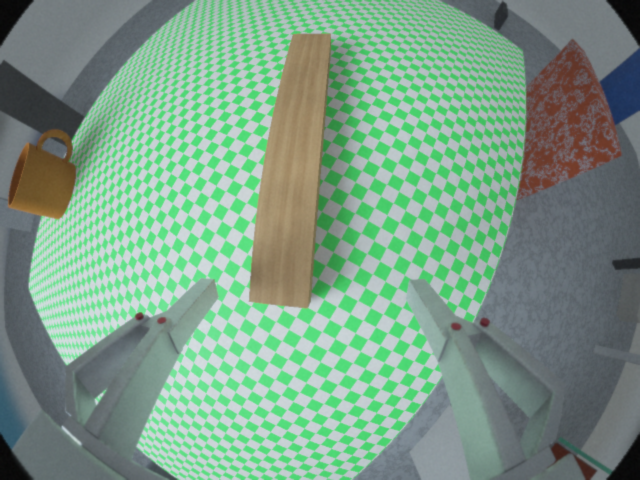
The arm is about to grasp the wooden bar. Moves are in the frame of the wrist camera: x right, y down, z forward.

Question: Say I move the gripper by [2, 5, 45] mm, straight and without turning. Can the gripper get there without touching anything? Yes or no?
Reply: No

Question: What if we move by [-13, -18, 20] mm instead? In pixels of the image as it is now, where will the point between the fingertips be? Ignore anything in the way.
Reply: [289, 256]
